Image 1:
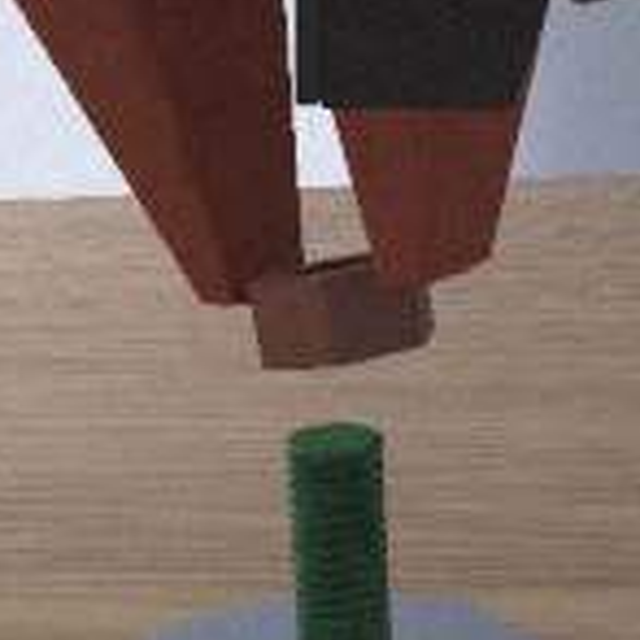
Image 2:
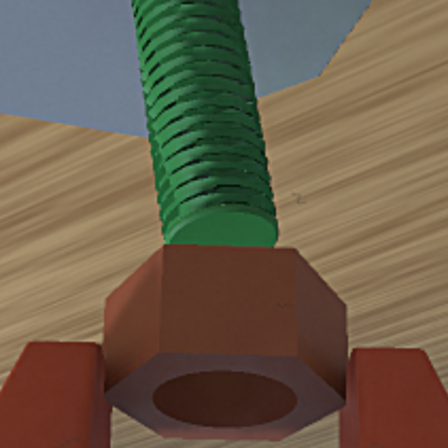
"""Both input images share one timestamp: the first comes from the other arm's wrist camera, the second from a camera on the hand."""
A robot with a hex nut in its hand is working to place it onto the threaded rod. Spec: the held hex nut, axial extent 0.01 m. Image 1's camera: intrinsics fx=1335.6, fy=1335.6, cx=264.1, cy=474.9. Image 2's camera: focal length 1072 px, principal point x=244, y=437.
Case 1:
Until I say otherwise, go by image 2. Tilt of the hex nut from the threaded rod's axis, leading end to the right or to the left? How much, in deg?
9° right
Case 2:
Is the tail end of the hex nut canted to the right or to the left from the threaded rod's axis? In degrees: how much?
9° left
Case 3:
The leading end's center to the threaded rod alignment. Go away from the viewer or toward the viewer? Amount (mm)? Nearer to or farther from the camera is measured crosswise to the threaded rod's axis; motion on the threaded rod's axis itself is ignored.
5.3 mm away
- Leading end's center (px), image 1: x=350, y=350
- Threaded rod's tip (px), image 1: x=333, y=436
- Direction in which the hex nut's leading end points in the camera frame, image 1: [0.19, 0.95, 0.24]
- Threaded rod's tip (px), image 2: x=222, y=243
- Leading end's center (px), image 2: x=226, y=299
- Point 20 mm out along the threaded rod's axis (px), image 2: x=251, y=427
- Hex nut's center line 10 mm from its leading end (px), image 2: x=224, y=399
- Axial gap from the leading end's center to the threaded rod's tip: 9.2 mm
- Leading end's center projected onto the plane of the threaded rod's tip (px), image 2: x=213, y=214
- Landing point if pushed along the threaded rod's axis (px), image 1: x=354, y=423
